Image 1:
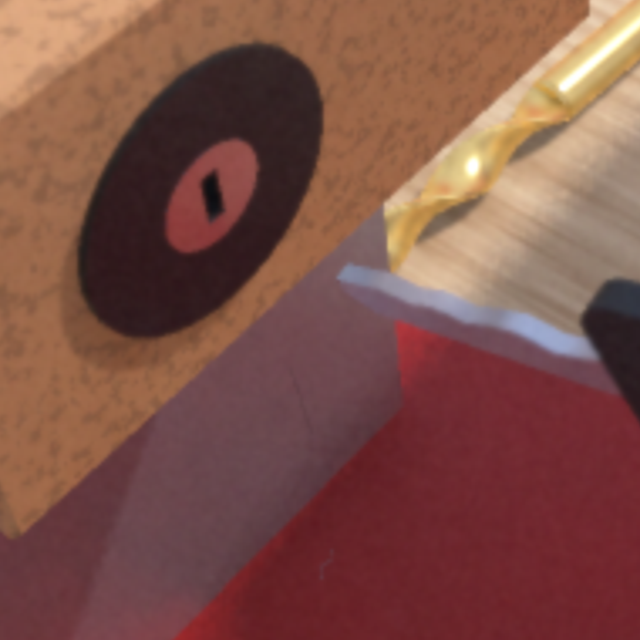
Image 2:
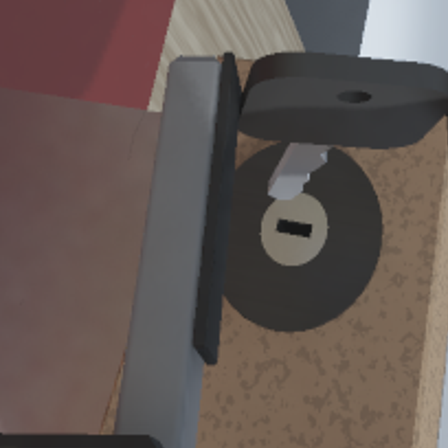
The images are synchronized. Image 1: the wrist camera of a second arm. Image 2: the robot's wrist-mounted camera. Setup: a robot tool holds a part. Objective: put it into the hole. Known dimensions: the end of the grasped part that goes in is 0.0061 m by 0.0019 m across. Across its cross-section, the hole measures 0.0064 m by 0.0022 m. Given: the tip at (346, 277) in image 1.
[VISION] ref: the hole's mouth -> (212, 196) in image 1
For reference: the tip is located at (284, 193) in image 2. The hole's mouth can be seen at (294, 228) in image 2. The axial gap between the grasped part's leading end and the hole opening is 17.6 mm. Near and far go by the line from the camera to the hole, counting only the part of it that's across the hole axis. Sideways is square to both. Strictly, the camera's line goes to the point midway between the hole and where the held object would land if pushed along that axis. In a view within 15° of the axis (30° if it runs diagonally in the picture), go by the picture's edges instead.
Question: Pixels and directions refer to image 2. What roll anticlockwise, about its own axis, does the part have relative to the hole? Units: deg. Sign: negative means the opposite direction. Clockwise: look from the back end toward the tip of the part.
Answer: 11
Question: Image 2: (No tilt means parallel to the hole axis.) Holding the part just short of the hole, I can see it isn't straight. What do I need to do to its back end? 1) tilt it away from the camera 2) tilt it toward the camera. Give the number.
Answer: 1
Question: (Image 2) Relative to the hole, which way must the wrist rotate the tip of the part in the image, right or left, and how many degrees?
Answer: Right, 14 degrees
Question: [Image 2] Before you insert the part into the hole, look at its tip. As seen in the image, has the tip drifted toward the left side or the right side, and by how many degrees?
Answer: The left side, 14 degrees
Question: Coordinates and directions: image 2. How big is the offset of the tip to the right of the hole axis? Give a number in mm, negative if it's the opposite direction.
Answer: 1
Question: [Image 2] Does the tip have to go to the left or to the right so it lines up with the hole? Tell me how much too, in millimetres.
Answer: 1 mm left
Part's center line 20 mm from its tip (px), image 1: (508, 331)
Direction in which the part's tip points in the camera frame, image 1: [-0.76, -0.20, 0.62]
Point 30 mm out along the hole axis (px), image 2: (258, 168)
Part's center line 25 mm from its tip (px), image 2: (312, 149)
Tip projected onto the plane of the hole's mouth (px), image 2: (303, 226)
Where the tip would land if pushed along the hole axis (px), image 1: (206, 188)
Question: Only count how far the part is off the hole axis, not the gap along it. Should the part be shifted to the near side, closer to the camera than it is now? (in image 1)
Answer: No
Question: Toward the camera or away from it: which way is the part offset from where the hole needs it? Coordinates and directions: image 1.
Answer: Toward
